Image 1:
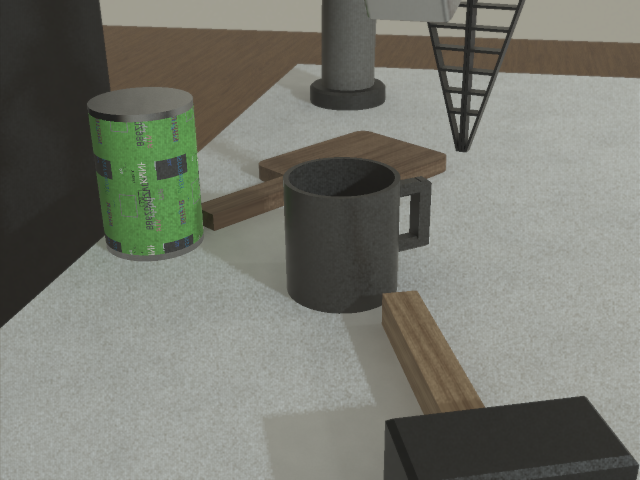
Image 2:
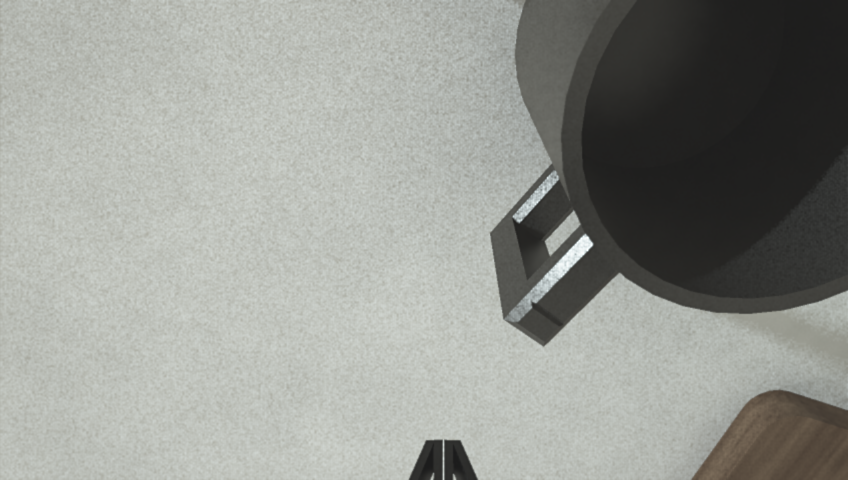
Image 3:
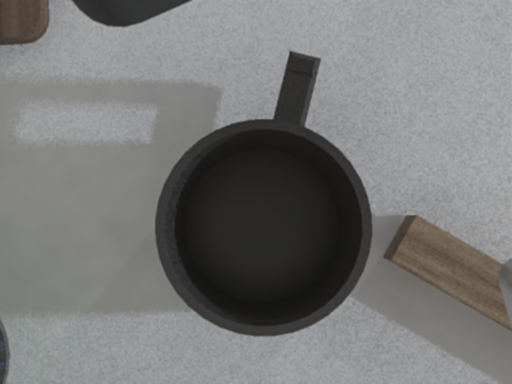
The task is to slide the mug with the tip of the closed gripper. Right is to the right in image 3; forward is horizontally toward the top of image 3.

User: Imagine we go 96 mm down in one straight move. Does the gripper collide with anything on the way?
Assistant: Yes
